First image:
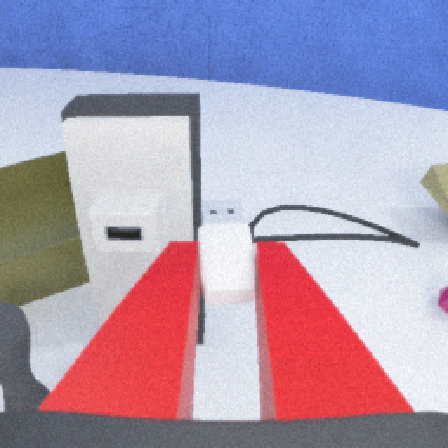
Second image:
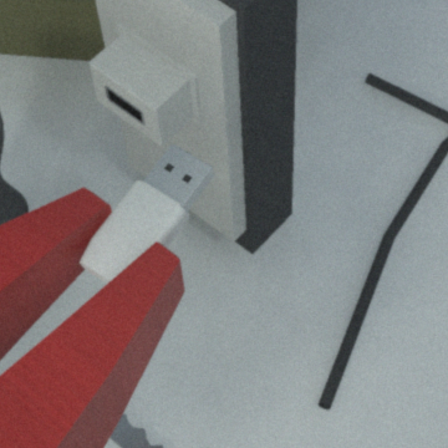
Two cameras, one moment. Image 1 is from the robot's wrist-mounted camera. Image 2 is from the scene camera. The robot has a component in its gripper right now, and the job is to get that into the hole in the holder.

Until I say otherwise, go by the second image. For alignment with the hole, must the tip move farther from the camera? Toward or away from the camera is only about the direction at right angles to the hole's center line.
Yes
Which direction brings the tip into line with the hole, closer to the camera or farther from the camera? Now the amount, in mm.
Farther, 32.7 mm
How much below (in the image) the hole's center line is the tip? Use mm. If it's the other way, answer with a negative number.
+21.3
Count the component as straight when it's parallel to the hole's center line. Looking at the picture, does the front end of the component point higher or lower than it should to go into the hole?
higher
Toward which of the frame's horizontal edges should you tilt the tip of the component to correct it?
Toward the bottom edge
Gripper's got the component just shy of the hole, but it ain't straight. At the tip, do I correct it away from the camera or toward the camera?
Away
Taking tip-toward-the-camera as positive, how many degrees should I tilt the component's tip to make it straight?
-7 degrees
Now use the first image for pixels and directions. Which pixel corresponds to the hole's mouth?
[123, 233]
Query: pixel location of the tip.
[221, 204]
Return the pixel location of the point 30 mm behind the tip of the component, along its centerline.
[228, 279]
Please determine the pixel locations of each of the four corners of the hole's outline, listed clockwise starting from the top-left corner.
[106, 227], [140, 228], [141, 239], [108, 238]
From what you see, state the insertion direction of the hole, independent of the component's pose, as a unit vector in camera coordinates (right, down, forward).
[-0.01, -0.46, 0.89]
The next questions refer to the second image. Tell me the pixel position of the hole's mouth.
[125, 105]
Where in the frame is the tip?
[194, 158]
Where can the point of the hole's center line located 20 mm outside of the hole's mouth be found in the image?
[71, 153]
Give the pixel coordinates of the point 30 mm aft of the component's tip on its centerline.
[117, 258]
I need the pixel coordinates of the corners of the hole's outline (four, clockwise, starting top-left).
[107, 88], [141, 112], [143, 123], [109, 99]
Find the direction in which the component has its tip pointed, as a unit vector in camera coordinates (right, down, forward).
[0.56, -0.78, 0.27]
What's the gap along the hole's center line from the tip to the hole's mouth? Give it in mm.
9.3 mm
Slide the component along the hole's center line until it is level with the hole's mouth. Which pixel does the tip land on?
[220, 133]
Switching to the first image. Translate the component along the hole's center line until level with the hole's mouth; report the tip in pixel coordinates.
[221, 189]
